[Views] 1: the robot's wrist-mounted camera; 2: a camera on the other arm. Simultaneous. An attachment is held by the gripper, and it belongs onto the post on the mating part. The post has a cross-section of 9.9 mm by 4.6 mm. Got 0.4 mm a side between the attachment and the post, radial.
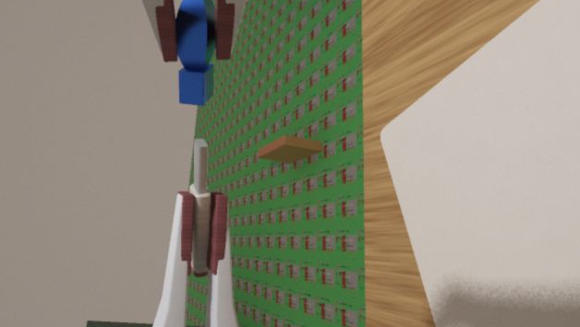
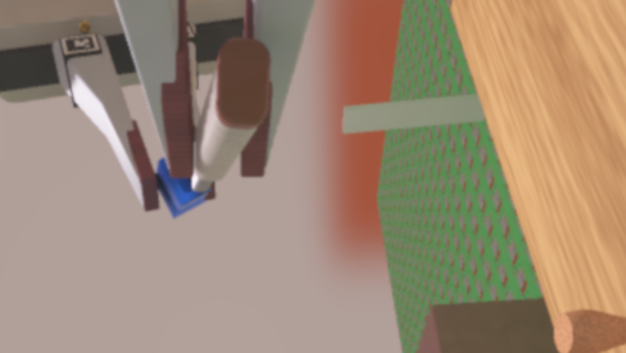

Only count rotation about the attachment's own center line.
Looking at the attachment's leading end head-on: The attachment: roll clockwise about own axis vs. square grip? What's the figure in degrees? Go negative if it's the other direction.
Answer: -17
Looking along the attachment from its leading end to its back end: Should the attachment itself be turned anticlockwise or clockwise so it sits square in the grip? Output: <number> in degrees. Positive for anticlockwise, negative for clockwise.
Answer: -17
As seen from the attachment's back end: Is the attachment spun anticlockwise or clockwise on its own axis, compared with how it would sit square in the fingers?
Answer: clockwise
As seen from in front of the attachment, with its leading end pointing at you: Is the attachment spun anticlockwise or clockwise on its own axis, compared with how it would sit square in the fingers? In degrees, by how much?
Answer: anticlockwise, 17°
